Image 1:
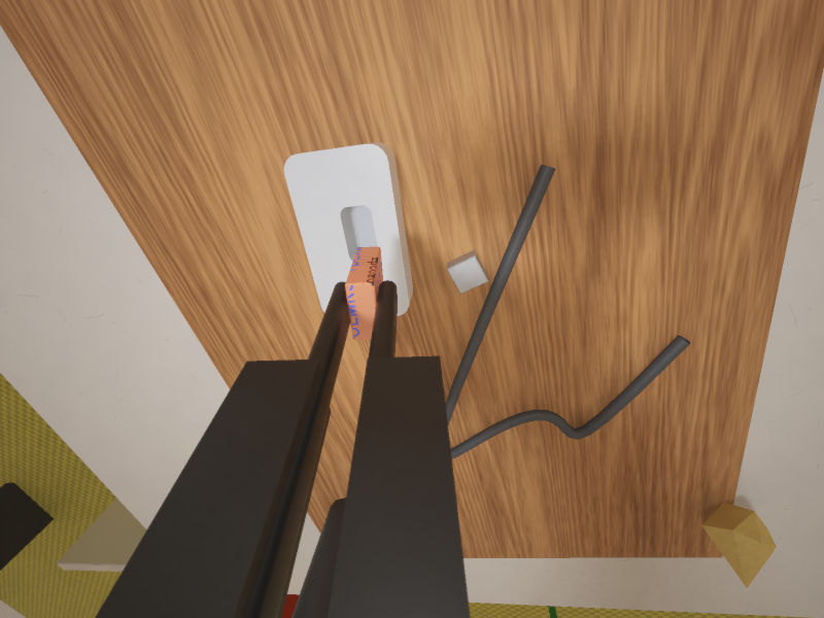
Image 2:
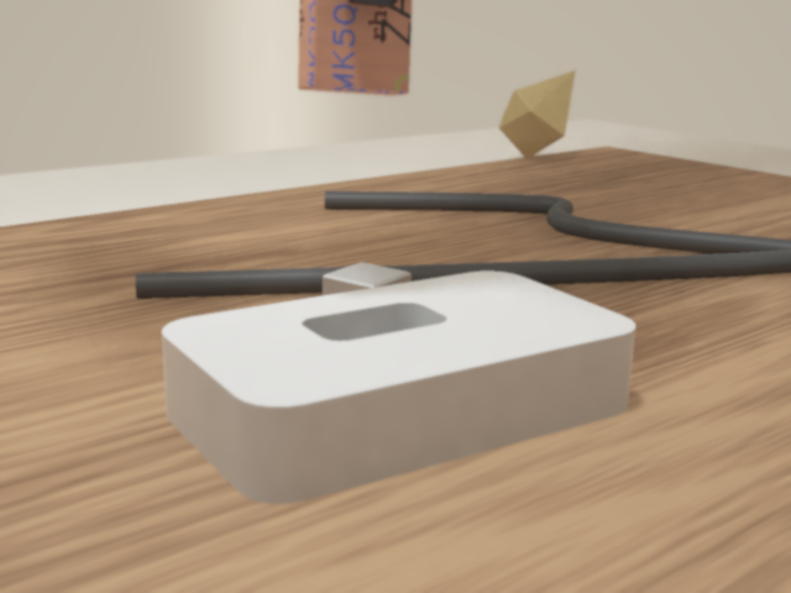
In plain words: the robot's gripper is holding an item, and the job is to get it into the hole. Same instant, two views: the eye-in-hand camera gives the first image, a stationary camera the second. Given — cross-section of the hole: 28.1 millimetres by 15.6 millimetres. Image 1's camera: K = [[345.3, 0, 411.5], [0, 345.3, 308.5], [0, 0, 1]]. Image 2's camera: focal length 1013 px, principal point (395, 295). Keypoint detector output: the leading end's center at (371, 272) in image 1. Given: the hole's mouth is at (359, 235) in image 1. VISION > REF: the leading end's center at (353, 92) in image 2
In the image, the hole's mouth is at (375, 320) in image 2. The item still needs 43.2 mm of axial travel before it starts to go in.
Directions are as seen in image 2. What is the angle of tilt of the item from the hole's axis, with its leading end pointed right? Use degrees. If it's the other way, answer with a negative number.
-1
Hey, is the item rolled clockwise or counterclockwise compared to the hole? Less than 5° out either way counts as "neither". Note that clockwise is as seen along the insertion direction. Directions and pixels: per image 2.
clockwise
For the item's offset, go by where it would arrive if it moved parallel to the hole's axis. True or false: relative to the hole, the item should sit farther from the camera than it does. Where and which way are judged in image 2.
False
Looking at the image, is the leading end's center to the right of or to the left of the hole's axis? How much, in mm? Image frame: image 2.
5 mm left
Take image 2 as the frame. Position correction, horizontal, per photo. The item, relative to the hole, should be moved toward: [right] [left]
Right
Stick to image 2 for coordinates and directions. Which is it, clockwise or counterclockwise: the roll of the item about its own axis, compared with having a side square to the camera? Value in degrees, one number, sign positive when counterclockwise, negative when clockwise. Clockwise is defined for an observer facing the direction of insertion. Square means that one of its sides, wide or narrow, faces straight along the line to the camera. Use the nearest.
24
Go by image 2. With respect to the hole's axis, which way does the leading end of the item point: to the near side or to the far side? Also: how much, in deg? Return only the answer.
9° to the near side
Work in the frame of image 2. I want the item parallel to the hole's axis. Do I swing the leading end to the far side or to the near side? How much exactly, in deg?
9° to the far side
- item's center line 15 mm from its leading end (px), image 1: (367, 292)
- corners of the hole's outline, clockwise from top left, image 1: (338, 207), (369, 204), (380, 260), (350, 263)
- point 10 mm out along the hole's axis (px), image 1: (354, 241)
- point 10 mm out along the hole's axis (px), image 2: (375, 272)
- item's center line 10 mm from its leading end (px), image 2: (355, 41)
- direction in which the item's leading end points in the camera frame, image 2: [-0.03, 0.99, 0.14]
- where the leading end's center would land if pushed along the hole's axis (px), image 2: (352, 297)
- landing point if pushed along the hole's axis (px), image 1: (392, 239)
